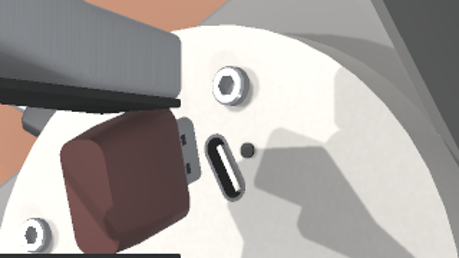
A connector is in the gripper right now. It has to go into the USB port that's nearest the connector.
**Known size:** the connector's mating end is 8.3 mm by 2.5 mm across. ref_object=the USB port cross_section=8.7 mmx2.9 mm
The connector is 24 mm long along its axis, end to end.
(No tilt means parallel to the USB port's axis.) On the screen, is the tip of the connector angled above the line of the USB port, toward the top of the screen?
Yes

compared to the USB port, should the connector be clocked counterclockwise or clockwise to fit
counterclockwise

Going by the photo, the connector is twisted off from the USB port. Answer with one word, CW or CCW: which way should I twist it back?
CCW

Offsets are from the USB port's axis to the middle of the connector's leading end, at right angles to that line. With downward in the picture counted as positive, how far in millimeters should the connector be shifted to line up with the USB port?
+2 mm

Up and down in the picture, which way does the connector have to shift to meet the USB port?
Down

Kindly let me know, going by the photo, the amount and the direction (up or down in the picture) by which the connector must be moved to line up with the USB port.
Down, 2 mm

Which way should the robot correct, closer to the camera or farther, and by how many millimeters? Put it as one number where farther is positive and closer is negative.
-1 mm

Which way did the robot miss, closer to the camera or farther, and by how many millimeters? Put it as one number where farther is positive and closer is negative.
+1 mm

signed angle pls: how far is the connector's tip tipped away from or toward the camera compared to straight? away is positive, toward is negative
+10°
